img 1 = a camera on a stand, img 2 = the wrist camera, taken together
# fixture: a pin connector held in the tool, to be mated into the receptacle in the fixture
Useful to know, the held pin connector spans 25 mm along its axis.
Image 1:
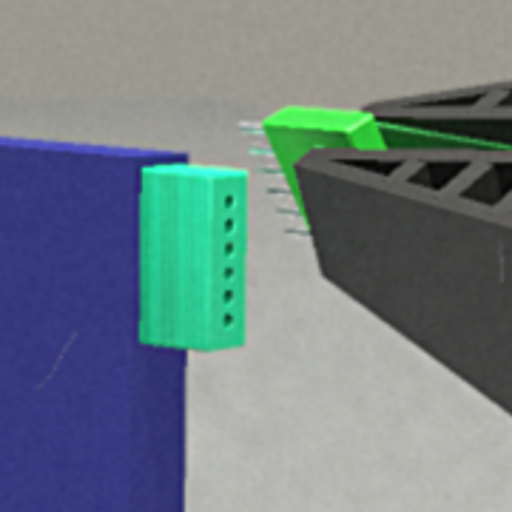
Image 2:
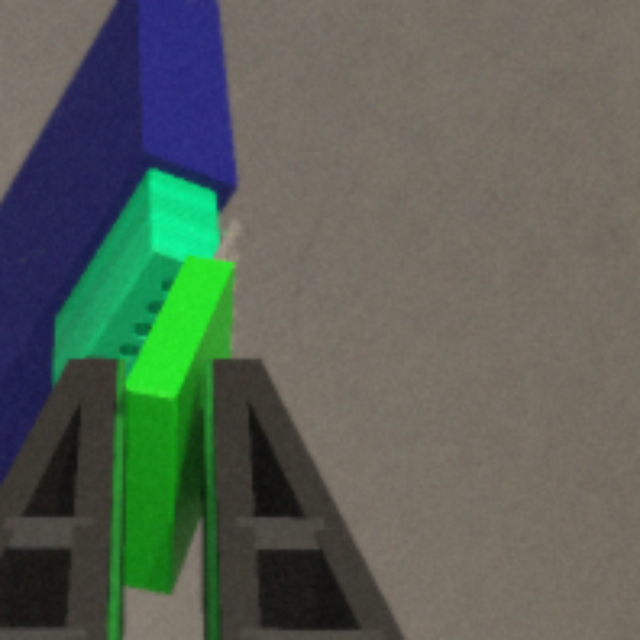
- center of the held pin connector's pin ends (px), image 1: [265, 179]
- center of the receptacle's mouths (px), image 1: [229, 261]
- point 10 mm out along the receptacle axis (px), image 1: [301, 270]
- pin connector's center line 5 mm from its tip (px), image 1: [289, 182]
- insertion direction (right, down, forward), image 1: [-0.82, -0.07, 0.57]
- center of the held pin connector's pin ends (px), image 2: [231, 296]
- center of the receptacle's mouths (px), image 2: [135, 341]
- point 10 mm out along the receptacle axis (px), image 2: [138, 435]
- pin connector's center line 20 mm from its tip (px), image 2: [166, 450]
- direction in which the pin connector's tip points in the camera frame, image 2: [0.25, -0.34, 0.91]
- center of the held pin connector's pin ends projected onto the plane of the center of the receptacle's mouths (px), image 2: [230, 283]
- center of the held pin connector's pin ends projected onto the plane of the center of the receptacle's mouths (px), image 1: [255, 178]
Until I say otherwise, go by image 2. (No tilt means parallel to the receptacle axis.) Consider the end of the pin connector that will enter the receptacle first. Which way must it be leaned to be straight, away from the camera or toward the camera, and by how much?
Toward the camera, 11°
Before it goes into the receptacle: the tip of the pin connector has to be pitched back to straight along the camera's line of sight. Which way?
Toward the lens
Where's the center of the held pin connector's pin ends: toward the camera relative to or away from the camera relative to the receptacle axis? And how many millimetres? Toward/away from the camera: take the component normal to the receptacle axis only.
toward, 6 mm
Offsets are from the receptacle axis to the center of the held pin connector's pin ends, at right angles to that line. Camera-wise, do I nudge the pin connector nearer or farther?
farther
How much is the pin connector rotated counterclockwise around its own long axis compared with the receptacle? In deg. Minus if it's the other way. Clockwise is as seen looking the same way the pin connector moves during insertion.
27
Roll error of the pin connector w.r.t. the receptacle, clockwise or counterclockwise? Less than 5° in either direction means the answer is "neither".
counterclockwise
